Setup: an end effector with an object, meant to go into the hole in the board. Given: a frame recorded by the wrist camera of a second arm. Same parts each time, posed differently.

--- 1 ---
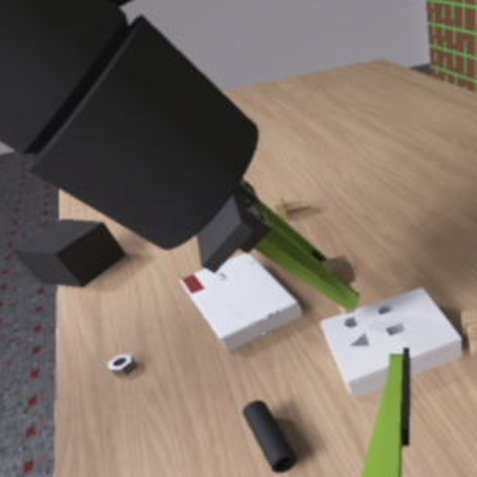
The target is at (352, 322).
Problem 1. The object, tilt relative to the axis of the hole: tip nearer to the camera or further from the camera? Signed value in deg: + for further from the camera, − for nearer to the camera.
0

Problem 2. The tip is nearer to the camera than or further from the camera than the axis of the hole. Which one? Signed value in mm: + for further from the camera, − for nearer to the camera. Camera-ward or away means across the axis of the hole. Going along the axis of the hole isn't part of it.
0.0
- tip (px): (348, 309)
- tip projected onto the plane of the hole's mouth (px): (352, 322)

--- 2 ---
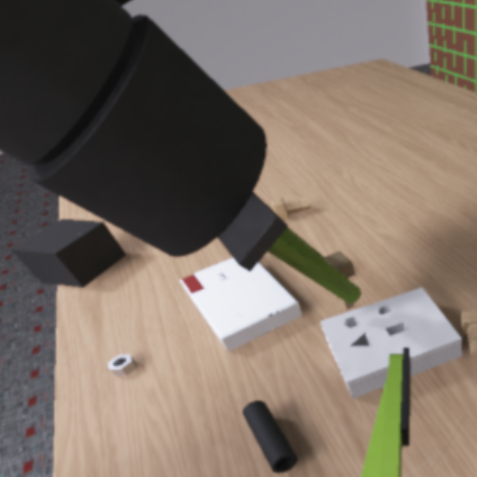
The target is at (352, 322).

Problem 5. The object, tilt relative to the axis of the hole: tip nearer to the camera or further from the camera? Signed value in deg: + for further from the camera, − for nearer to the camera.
1

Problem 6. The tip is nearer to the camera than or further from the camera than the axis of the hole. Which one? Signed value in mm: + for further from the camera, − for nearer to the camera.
4.2
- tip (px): (347, 304)
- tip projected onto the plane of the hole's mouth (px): (350, 318)

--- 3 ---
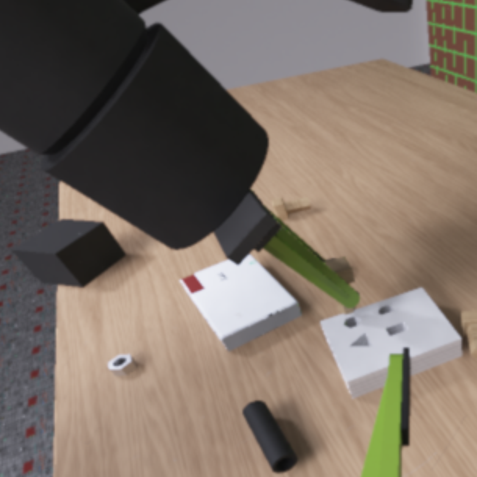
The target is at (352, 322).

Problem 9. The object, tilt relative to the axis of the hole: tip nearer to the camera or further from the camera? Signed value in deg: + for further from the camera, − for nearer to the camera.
-2

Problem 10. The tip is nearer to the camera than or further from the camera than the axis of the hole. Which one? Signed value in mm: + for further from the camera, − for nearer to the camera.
5.0
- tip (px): (347, 309)
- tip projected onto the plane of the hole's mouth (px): (349, 317)

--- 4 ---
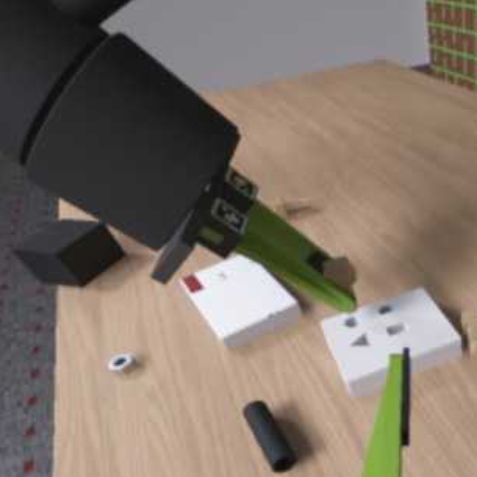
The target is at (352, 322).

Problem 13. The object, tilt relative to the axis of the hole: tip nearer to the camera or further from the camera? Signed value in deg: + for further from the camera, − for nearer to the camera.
0

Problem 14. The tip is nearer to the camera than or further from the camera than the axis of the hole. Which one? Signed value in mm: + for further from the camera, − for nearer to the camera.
-1.3
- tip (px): (350, 309)
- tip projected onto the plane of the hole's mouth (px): (353, 322)

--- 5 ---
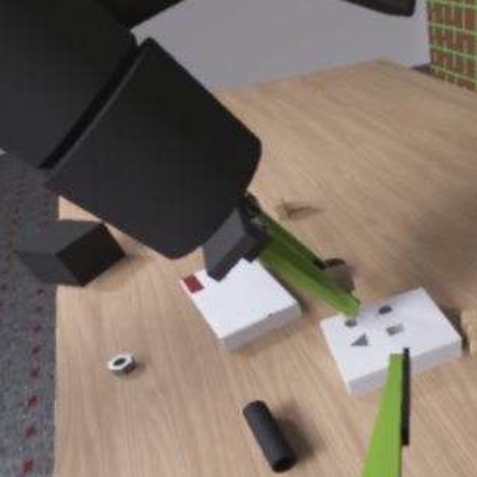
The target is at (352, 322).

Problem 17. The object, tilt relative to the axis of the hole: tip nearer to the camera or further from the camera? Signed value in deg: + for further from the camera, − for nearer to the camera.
1

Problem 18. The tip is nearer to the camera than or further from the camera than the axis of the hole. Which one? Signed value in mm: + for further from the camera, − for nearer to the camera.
2.1
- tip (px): (349, 315)
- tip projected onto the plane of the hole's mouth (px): (350, 320)

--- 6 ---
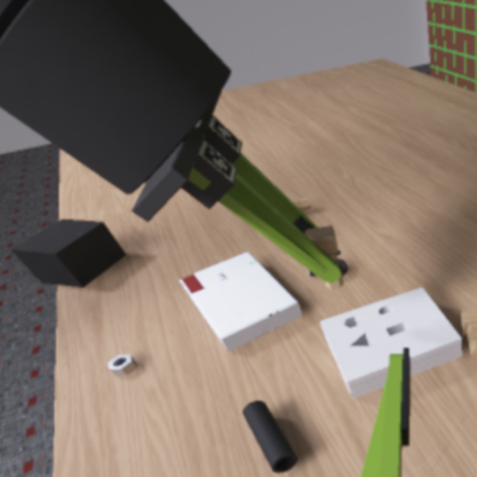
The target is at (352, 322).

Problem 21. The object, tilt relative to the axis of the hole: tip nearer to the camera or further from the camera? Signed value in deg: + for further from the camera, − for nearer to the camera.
-3

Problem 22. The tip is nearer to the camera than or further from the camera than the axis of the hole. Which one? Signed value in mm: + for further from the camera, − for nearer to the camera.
1.7
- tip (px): (335, 284)
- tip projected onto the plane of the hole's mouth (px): (346, 321)

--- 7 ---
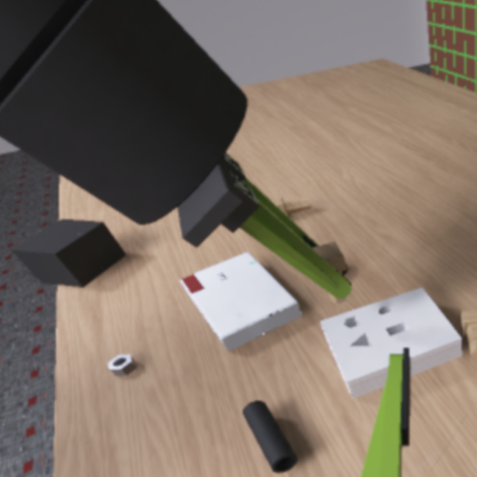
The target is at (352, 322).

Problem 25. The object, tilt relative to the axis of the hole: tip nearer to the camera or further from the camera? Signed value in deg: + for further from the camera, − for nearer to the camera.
4

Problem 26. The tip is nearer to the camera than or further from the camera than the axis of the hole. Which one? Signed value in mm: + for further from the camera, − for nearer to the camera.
-2.9
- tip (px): (339, 297)
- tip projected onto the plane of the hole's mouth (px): (347, 326)

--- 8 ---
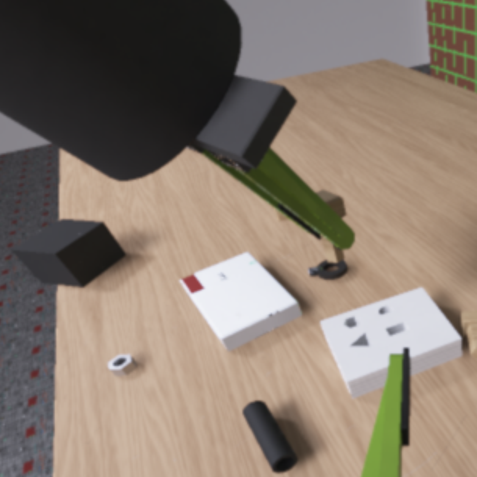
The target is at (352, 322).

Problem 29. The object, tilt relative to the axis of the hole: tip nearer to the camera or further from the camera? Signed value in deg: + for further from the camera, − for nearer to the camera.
-1

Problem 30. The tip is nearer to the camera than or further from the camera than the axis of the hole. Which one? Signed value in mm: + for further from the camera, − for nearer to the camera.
-8.3
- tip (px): (335, 257)
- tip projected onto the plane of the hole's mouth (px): (356, 329)
